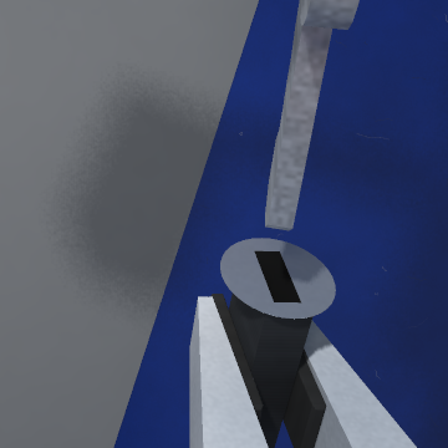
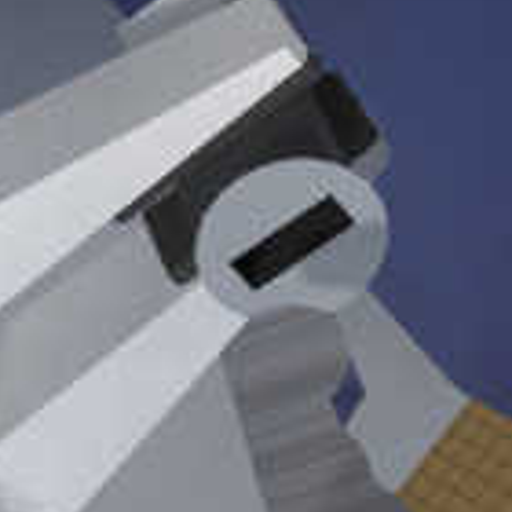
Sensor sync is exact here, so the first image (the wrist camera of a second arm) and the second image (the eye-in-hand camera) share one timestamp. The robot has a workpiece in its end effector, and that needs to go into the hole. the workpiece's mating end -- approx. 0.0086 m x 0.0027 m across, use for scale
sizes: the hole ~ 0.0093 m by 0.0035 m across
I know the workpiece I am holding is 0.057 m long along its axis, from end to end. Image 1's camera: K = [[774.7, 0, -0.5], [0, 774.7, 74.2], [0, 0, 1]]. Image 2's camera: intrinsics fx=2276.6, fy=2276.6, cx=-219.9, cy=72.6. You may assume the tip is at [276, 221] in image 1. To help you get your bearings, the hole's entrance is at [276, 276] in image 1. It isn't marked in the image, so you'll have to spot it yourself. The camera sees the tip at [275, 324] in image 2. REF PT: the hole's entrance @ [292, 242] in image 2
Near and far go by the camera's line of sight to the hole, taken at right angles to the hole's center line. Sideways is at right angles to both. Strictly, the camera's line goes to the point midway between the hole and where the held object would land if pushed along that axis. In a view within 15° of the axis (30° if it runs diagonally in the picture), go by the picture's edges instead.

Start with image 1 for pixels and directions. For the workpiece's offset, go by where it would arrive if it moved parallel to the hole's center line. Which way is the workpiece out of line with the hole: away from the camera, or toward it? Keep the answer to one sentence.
It is out of line toward the camera.
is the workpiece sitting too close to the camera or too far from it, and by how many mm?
too close to the camera, 4 mm
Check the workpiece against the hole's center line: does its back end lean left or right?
left
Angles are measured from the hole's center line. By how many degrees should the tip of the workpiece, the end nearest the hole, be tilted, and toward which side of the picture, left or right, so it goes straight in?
2° to the left
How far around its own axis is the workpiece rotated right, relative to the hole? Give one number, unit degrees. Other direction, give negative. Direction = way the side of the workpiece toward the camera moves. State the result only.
-17
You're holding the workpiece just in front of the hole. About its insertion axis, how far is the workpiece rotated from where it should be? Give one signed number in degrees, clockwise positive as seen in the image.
+17°
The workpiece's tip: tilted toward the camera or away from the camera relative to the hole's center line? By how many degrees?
away, 2°
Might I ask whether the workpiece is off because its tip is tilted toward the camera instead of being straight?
No
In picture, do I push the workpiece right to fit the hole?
Yes
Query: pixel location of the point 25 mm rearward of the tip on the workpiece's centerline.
[310, 41]
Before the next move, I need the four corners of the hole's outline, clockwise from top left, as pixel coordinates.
[254, 251], [279, 251], [301, 303], [273, 302]
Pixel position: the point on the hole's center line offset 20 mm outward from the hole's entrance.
[307, 153]
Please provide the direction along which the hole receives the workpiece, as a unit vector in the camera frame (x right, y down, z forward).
[0.00, 0.86, 0.50]
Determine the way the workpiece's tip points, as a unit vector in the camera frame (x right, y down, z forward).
[0.05, 0.85, 0.52]
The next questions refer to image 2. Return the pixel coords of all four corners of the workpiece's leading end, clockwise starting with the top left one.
[252, 314], [287, 302], [299, 333], [264, 345]
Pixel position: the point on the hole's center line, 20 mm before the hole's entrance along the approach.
[361, 398]
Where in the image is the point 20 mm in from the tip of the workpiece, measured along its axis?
[334, 494]
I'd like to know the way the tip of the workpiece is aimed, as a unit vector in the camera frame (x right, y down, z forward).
[0.01, -0.43, 0.90]
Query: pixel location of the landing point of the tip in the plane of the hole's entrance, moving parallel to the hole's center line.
[240, 238]
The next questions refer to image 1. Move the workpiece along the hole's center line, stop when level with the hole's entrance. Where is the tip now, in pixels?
[260, 291]
